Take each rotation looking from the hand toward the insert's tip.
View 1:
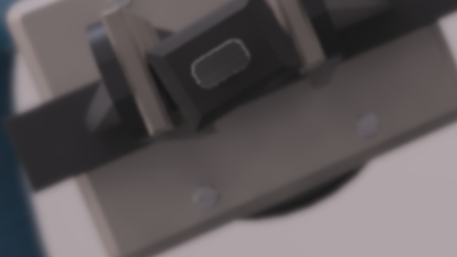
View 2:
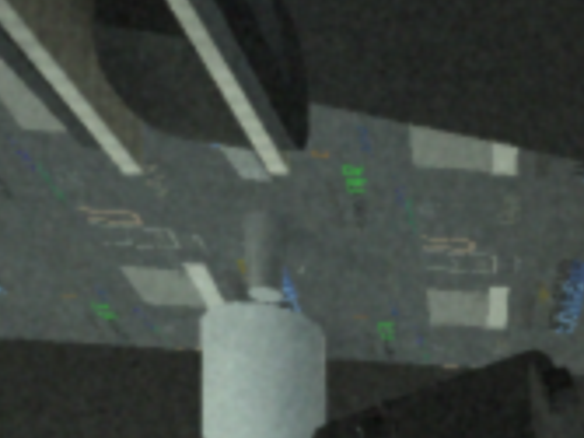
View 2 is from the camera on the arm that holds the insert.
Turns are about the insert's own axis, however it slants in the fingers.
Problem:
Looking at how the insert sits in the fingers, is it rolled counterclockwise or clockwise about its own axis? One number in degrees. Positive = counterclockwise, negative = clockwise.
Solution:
-9
